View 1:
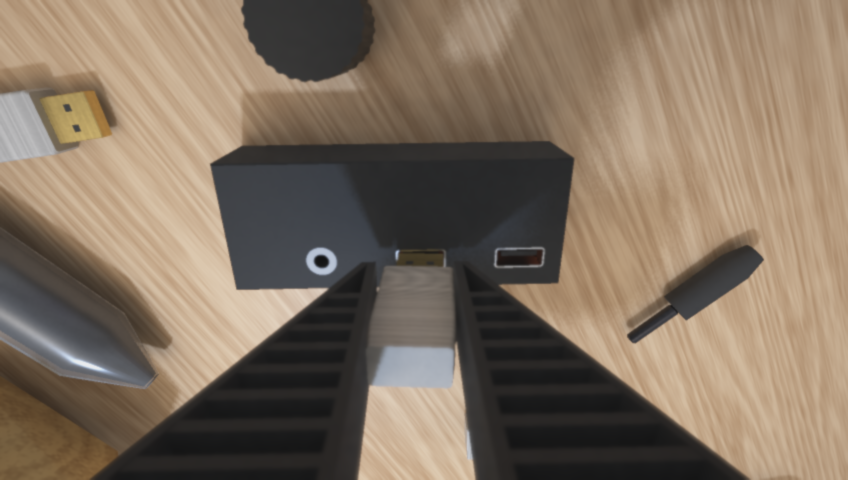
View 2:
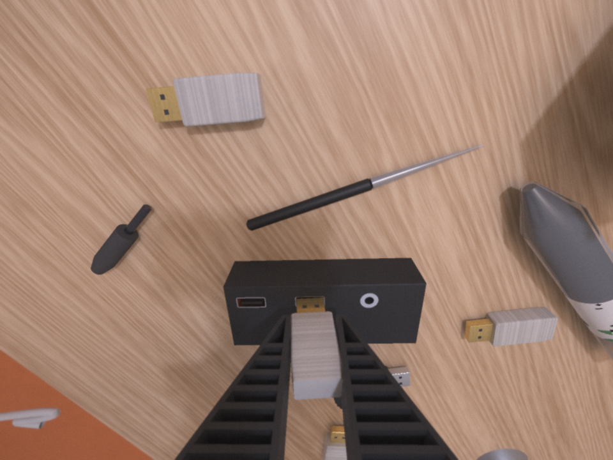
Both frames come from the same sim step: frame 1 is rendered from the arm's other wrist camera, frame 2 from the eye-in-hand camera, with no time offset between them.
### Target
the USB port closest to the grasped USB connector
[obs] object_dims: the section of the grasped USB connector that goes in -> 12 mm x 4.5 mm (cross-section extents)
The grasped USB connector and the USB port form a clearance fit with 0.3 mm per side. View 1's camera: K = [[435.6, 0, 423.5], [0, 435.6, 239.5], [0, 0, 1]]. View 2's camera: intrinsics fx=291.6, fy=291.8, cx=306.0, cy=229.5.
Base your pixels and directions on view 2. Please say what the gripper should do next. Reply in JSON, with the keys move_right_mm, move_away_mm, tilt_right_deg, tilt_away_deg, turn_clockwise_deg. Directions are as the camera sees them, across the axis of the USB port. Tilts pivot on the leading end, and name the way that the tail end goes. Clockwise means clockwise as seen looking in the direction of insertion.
{"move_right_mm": 0.0, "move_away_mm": 0.1, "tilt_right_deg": -4, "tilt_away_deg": 0, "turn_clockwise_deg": -1}
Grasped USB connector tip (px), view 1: x=420, y=260
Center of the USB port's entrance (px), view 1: x=420, y=259
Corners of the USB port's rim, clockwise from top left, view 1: x=397, y=251, x=444, y=250, x=444, y=267, x=397, y=268
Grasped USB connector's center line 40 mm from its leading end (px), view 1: x=410, y=358
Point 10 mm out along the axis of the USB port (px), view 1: x=421, y=277
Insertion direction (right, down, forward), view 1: [-0.02, -0.40, 0.92]
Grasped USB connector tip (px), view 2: x=309, y=302
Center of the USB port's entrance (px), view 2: x=309, y=301
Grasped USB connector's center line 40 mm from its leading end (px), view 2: x=317, y=381
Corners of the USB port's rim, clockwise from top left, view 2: x=295, y=297, x=323, y=296, x=323, y=305, x=296, y=306
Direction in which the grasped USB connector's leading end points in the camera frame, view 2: [-0.05, -0.42, 0.90]
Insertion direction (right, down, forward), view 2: [0.01, -0.43, 0.90]
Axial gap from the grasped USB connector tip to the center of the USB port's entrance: 0.5 mm
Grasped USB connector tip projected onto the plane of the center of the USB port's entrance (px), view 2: x=309, y=301
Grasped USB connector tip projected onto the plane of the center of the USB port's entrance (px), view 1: x=420, y=259
